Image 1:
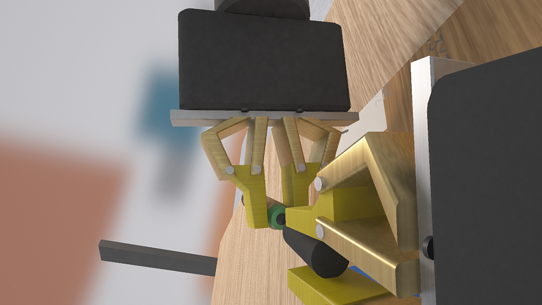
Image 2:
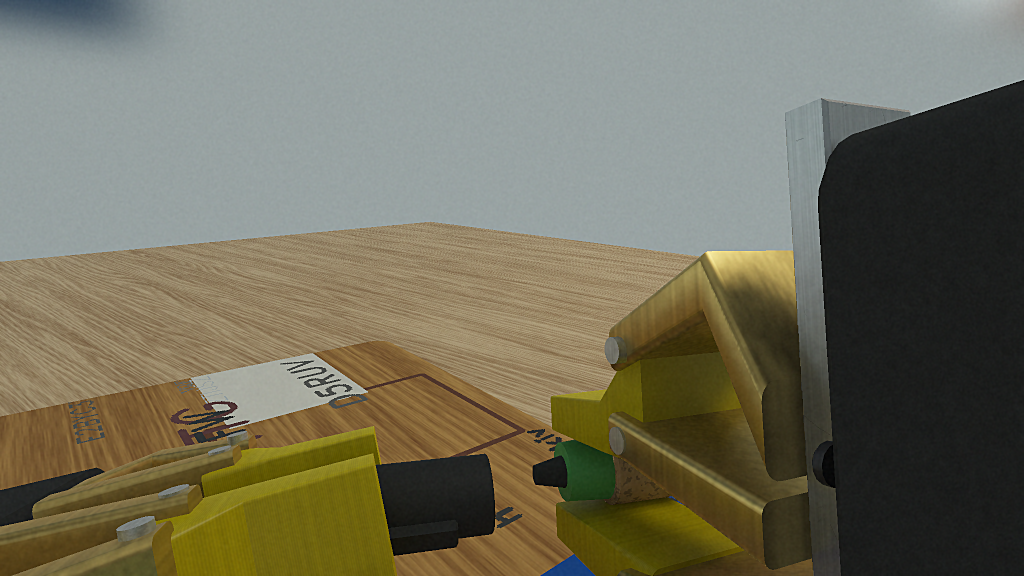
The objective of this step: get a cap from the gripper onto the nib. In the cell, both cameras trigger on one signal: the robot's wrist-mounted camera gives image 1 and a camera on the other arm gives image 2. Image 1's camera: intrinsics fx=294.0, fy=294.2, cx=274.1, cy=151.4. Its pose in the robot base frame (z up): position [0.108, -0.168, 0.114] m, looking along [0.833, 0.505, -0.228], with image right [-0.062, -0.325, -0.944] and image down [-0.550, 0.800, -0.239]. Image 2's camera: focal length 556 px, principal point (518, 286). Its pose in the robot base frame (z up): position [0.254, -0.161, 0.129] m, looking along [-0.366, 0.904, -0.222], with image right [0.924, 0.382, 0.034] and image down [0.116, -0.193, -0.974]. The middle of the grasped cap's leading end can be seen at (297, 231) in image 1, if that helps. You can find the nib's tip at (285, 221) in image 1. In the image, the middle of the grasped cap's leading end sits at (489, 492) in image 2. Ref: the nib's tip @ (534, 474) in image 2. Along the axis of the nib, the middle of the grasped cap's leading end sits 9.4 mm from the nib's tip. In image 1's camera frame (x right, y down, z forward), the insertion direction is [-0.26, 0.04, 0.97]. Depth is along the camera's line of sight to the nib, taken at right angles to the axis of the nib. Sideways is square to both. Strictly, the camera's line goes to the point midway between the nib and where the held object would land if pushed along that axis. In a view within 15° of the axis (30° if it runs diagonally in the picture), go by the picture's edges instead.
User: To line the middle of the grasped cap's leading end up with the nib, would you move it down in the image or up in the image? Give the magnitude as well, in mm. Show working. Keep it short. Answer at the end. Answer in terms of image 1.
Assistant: Leading end at (297, 231), nib at (285, 221)
Gap along the axis ≈ 9.4 mm
Pushed straight on, it lands at (291, 227)
Its miss has a component of 6.4 px down in the image
Scale that way ≈ 1.88 px/mm
Offset = 6.4 / 1.88 = 3.4 mm
Answer: up, 3.4 mm

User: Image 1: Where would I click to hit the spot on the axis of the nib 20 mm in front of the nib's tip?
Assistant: (297, 229)

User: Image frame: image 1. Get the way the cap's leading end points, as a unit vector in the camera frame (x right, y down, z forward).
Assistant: [-0.26, -0.01, 0.97]

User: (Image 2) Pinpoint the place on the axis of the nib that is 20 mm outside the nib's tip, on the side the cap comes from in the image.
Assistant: (440, 486)

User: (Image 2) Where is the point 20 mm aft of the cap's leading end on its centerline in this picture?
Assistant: (393, 504)

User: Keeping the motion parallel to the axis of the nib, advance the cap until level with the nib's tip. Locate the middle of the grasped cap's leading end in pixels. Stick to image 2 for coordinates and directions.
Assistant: (531, 487)

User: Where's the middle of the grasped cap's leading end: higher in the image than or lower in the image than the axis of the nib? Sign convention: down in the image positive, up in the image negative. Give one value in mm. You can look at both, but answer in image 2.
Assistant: 2.4
